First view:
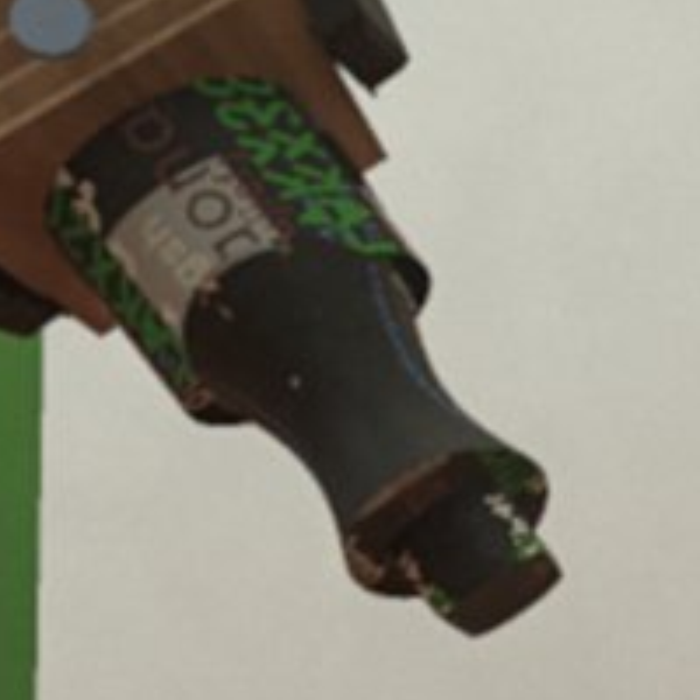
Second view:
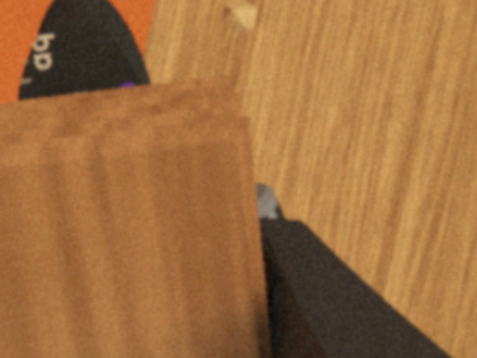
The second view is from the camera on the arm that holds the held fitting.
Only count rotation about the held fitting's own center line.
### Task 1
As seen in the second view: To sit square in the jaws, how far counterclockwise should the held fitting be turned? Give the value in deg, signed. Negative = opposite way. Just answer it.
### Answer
-10
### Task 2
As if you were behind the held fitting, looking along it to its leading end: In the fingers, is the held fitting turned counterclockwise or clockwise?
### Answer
Counterclockwise
